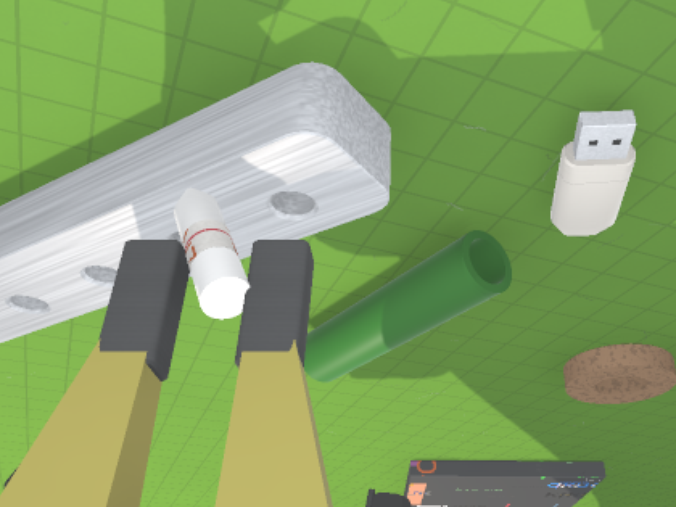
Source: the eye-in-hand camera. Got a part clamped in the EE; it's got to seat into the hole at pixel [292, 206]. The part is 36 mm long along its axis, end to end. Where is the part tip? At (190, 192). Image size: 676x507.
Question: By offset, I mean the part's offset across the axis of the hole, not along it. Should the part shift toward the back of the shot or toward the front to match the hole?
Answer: Toward the back
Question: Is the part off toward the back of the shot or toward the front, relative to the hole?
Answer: Toward the front
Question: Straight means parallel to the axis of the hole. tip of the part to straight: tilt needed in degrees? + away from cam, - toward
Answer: -28.9°
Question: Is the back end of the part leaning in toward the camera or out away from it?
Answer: toward
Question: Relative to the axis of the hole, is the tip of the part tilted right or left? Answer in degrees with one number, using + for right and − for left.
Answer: -15.8
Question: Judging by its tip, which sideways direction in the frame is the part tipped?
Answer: Left
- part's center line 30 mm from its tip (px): (219, 277)
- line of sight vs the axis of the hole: 56.0 degrees
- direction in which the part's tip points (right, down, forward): [-0.41, -0.52, 0.75]
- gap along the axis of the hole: 8.5 mm
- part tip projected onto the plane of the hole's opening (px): (197, 158)
